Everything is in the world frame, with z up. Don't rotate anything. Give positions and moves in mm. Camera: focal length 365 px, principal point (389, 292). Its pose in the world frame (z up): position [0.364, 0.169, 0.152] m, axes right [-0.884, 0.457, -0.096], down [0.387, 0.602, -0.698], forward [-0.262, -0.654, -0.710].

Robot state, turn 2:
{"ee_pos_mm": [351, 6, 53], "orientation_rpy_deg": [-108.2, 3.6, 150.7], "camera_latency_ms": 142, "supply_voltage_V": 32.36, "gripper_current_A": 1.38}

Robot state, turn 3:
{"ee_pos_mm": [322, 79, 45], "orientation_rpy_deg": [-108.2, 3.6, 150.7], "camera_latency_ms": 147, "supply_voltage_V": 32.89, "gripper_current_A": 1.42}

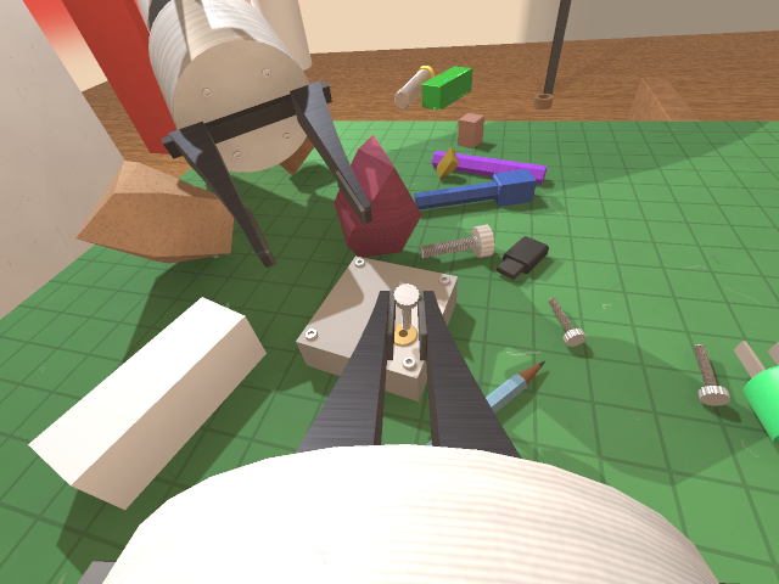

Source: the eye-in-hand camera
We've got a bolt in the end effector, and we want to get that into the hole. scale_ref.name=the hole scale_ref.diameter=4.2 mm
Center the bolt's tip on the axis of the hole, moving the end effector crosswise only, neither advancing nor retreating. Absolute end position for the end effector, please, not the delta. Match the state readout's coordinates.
[323, 76, 45]

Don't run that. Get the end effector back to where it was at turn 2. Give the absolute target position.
[351, 6, 53]
